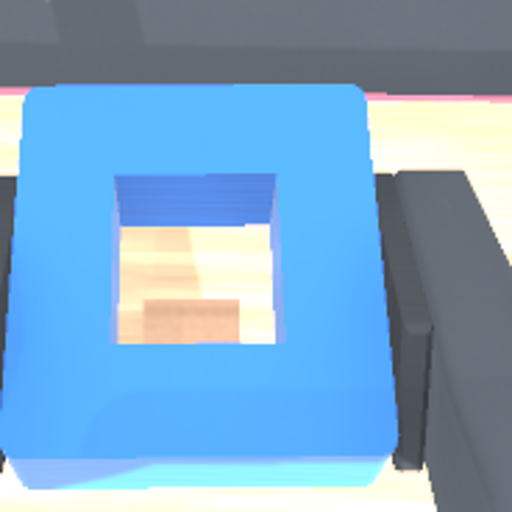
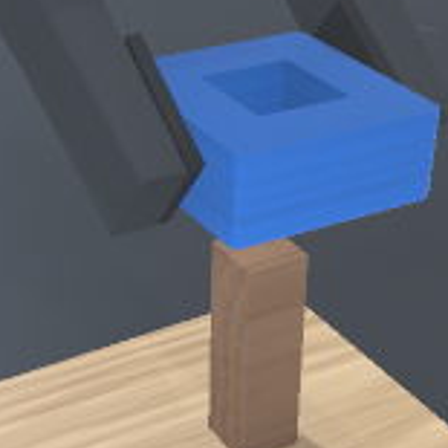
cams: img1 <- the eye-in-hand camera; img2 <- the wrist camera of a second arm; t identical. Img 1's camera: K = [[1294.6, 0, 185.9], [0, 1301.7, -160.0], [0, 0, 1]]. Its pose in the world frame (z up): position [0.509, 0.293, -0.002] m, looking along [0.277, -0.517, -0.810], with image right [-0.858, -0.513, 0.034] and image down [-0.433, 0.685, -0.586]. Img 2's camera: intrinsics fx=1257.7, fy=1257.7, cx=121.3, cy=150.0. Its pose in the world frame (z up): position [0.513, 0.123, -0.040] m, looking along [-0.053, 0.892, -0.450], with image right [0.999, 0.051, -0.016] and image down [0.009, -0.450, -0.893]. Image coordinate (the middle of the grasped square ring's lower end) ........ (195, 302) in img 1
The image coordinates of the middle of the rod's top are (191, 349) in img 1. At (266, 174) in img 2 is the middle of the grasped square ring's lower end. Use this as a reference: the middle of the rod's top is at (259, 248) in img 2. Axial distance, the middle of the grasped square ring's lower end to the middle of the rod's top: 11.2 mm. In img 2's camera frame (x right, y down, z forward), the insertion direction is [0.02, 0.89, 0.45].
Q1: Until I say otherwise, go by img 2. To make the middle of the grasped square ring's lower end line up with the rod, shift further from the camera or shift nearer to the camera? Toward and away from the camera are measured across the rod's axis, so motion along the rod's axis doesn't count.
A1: Further
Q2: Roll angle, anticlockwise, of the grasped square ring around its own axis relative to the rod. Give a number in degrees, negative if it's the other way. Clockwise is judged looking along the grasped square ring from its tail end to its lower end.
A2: 1
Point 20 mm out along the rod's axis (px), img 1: (201, 280)
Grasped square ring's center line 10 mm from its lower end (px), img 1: (196, 263)
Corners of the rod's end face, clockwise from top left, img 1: (144, 298), (239, 299), (241, 401), (141, 400)
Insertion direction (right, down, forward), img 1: [-0.03, 0.59, 0.81]
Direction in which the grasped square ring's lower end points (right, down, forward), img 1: [0.00, 0.59, 0.81]
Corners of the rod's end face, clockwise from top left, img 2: (212, 241), (269, 224), (308, 254), (249, 273)
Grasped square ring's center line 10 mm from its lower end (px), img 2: (272, 101)
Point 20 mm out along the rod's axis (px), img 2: (265, 107)
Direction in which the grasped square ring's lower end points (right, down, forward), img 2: [-0.02, 0.90, 0.44]
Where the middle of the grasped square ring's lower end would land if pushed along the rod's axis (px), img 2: (263, 251)
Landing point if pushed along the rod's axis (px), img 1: (191, 338)
